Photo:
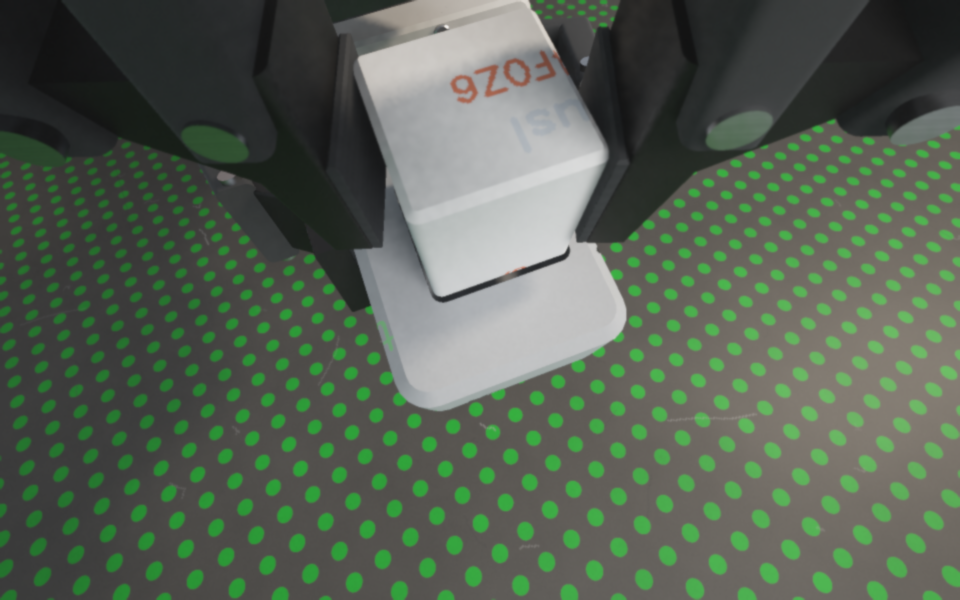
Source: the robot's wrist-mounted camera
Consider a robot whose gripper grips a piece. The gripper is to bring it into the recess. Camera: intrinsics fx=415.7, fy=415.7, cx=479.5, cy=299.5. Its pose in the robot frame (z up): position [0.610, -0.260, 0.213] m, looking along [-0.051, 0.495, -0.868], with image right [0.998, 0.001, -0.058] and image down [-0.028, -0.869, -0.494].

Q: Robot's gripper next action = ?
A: It's lined up and straight, so slide it straight in.
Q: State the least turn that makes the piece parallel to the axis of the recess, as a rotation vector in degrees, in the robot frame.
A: [0, 0, 0]
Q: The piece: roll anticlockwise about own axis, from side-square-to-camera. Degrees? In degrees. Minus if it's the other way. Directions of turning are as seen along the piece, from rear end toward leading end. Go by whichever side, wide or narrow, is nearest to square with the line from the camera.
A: +19
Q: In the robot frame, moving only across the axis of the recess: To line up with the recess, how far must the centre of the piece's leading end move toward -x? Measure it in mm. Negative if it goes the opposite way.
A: -0.2
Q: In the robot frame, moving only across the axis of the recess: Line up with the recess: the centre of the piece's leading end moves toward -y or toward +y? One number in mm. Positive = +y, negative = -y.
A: 0.0
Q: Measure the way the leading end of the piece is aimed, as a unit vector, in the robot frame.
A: [-0.05, 0.23, -0.97]
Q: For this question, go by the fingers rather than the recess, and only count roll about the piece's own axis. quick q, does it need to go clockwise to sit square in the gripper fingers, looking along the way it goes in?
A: yes
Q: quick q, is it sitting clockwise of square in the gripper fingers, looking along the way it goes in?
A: no
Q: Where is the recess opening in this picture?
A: (479, 218)
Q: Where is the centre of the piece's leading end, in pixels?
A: (478, 217)
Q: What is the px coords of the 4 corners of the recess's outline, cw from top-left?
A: (390, 181), (519, 140), (574, 256), (434, 306)
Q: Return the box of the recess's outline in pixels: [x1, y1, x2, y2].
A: [390, 140, 574, 306]
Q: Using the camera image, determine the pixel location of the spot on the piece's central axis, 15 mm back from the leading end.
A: (477, 165)
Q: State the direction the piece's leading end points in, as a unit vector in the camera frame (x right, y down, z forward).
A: [0.01, 0.29, 0.96]
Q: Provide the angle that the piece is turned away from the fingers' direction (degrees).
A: 0
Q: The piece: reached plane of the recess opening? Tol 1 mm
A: Yes
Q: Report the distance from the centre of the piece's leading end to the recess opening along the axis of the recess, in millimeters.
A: 0.2
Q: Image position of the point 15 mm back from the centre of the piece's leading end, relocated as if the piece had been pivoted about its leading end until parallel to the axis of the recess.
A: (477, 165)
